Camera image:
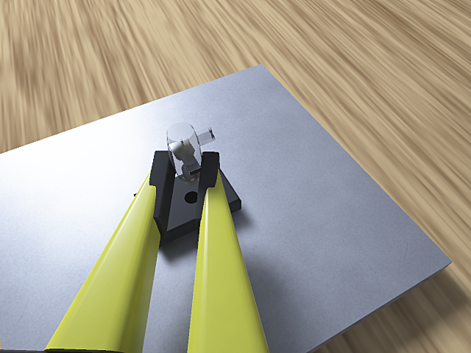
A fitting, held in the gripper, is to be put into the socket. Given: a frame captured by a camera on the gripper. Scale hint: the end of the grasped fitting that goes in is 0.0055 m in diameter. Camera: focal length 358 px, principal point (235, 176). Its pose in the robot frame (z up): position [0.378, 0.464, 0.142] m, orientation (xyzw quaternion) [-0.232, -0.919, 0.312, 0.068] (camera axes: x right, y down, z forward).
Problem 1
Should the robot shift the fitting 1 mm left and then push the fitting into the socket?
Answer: Not yet. Swing the fitting's top 2 degrees to the near side, pivoting on its lower end. Then make that move, and guide it straight in.
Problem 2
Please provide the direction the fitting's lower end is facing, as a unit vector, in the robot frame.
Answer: [-0.01, 0.05, -1.00]
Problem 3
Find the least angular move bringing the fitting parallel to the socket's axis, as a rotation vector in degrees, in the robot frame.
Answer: [-3, -1, 0]
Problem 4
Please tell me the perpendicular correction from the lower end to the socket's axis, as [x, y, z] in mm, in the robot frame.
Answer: [1.3, -0.3, 0.0]
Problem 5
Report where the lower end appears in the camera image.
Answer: (191, 180)
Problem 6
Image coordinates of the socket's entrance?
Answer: (191, 197)
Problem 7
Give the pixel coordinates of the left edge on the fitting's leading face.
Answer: (184, 181)
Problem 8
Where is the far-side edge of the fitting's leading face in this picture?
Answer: (190, 175)
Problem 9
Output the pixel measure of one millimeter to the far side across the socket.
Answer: 2.0
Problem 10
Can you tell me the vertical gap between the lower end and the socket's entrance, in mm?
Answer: 11 mm
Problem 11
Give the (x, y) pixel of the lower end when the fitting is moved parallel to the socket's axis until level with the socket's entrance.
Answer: (194, 196)
